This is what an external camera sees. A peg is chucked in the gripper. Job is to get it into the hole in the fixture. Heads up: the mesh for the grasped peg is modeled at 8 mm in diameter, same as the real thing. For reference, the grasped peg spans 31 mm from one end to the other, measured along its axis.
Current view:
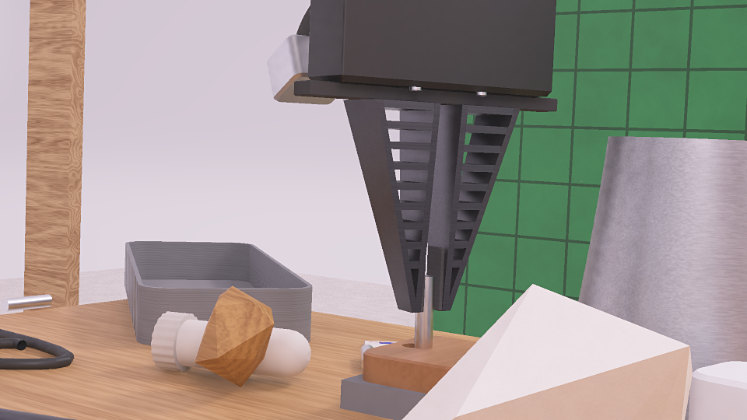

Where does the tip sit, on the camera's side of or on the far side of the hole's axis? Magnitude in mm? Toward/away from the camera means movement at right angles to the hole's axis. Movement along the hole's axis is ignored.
Hard to tell from this view: probably between 5.0 mm to the camera's side and 5.0 mm to the far side. A closer look or another angle would help.
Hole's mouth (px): (413, 345)
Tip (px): (423, 347)
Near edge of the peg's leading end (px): (423, 348)
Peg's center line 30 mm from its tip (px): (425, 278)
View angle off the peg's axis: 80.3°
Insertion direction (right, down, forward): [-0.04, 1.00, 0.06]
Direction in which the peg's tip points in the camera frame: [-0.03, 1.00, 0.04]
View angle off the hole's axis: 79.3°
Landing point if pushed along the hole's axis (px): (423, 347)
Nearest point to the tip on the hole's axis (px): (413, 345)
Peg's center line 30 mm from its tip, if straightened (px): (426, 279)
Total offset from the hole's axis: 6.0 mm
